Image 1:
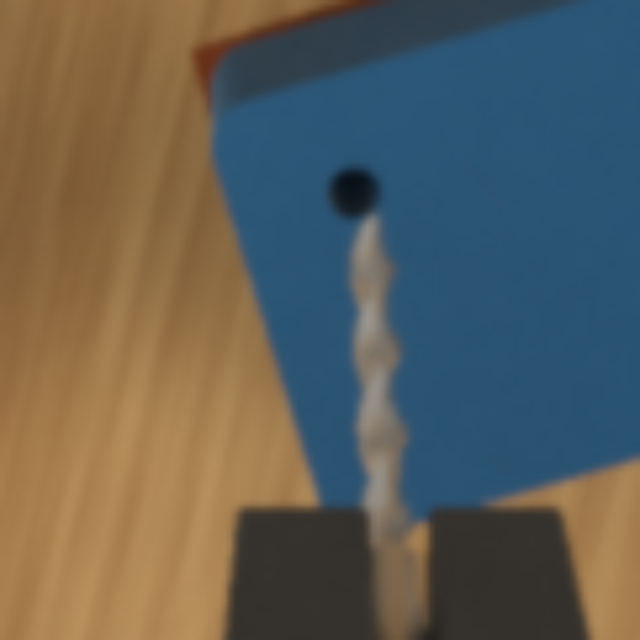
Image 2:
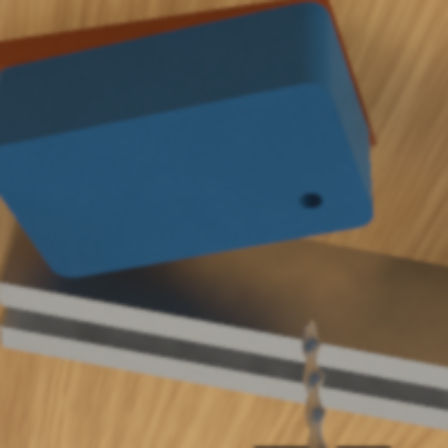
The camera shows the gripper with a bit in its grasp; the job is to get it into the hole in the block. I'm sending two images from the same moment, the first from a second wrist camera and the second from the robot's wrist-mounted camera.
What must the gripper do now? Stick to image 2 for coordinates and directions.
Swing the bit's tail end 19° away from the viewer, pivoting on its leading end. Shift the bit 0.38 cm toward the viewer. Then push it straight in.
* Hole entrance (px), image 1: [354, 192]
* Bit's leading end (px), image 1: [372, 233]
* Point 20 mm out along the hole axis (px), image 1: [368, 276]
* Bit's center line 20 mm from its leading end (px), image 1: [384, 435]
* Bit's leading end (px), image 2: [310, 328]
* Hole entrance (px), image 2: [310, 200]
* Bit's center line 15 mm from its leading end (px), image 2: [314, 391]
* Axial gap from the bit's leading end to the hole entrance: 2.29 cm
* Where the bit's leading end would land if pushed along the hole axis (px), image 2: [309, 215]
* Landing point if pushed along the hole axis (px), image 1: [355, 142]

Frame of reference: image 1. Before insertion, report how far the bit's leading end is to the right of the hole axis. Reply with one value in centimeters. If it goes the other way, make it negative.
0.08

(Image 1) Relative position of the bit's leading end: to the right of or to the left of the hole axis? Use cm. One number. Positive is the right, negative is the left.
0.08

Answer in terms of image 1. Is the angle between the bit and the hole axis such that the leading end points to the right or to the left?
Right

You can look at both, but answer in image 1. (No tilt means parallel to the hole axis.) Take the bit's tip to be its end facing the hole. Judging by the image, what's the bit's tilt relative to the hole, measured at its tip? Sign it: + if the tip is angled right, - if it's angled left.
4°
